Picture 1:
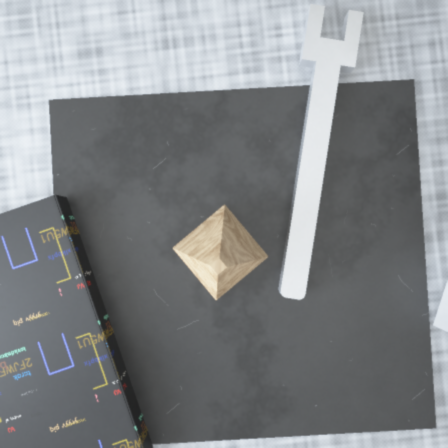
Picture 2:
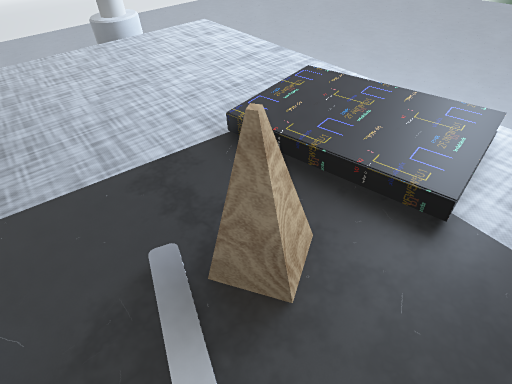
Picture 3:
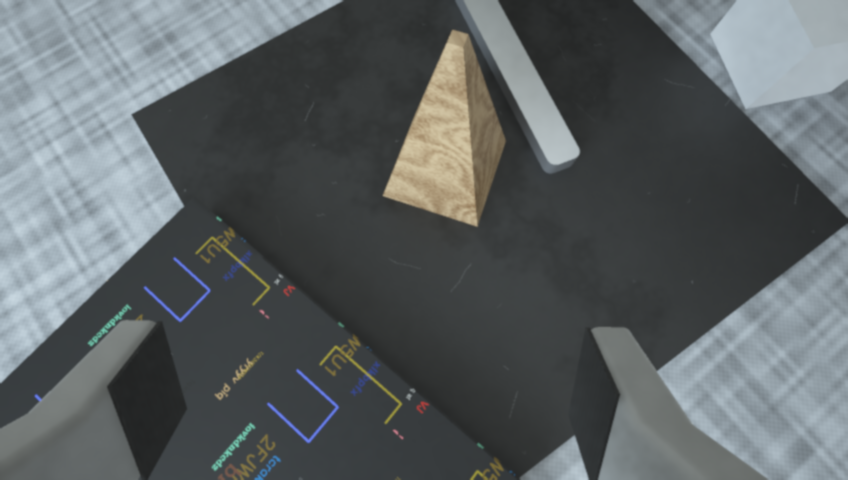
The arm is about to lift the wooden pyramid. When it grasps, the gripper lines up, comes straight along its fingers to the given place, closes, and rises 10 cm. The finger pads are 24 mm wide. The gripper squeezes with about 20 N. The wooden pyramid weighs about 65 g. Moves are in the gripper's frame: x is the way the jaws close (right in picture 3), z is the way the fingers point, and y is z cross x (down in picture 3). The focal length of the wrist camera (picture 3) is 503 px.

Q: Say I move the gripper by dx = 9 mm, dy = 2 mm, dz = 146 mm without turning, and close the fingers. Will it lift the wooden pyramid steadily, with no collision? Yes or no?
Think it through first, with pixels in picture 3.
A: Open fingertips: (335, 153) and (514, 156)
Their height above the table: 38 mm
Way in: clear.
The fingers overlap it by 18 mm from their tips.
Width at the pads: 37 mm
Once gripped, the pads press on it about 25° from head-on.
Weight: about 65 g
Center of mass: (447, 142)
The pads can hold that.
Answer: Yes
